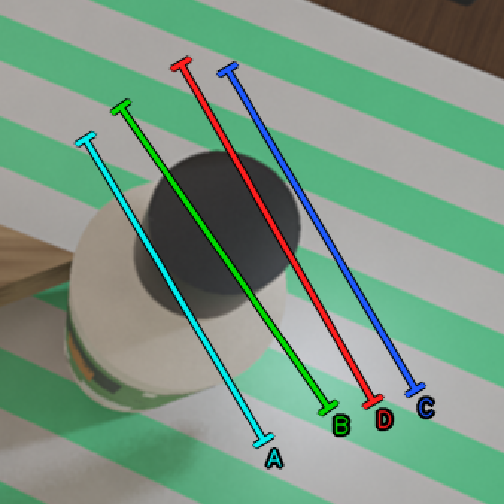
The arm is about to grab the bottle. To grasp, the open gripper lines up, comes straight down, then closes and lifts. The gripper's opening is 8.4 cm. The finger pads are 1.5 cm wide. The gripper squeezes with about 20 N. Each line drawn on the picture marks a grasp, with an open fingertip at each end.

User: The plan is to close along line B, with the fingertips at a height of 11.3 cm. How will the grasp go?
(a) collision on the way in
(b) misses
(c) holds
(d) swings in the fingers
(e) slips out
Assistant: c
